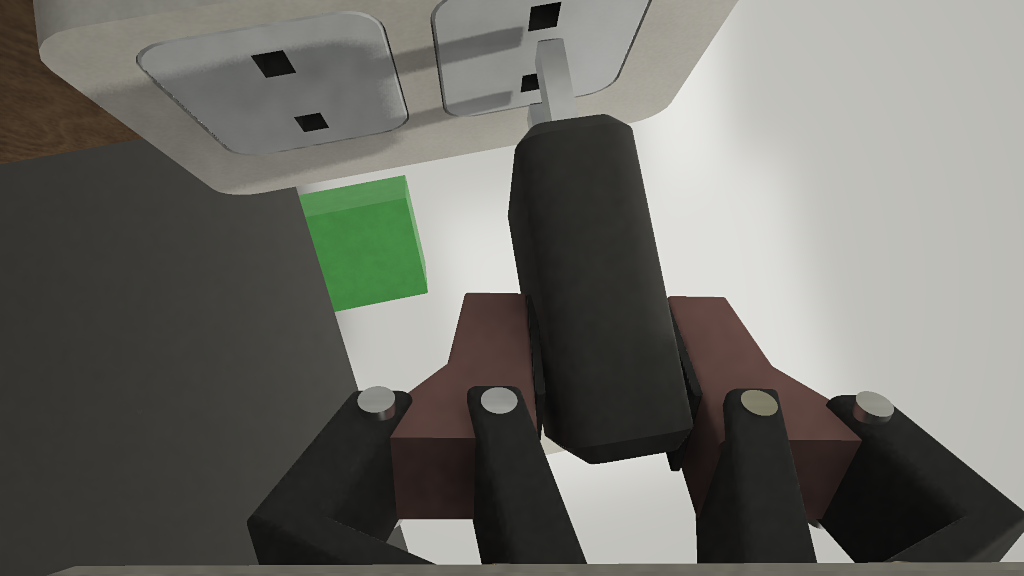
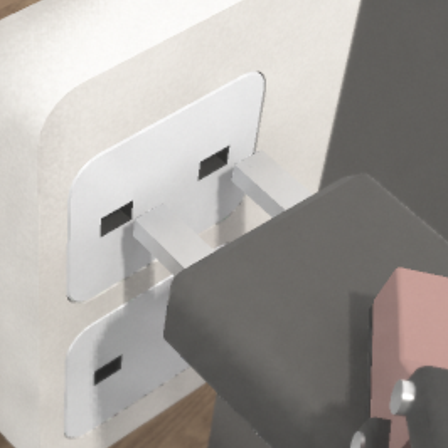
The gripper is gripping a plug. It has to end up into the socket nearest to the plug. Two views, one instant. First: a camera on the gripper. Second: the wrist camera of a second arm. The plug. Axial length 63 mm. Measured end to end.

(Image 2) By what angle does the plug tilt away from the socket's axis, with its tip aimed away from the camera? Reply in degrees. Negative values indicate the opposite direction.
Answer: -1
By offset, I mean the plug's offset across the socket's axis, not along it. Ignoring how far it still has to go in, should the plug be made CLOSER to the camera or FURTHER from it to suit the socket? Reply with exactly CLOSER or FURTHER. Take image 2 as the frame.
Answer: CLOSER
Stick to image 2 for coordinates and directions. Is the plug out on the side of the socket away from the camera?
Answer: Yes
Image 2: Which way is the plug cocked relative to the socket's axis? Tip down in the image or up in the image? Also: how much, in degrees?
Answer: 3° up
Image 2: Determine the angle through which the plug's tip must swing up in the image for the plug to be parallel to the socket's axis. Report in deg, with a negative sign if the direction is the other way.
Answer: -3
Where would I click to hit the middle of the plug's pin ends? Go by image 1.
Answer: (542, 81)
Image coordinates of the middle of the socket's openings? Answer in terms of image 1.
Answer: (538, 52)
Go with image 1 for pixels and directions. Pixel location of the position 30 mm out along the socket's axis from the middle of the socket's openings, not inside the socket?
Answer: (577, 221)
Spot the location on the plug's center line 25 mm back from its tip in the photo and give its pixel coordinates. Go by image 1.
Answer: (567, 217)
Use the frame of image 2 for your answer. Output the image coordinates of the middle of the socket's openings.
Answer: (166, 190)
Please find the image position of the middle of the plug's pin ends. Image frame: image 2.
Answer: (196, 190)
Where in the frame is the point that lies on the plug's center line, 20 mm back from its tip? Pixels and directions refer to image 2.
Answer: (275, 263)
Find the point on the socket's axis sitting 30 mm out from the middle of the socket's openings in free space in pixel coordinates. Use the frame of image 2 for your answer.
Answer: (289, 295)
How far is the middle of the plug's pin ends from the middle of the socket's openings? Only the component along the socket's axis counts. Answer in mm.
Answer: 3.3 mm
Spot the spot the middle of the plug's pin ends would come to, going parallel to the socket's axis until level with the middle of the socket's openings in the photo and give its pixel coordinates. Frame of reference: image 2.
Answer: (183, 179)
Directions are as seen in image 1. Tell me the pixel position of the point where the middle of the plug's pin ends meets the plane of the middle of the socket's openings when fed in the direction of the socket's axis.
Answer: (538, 63)
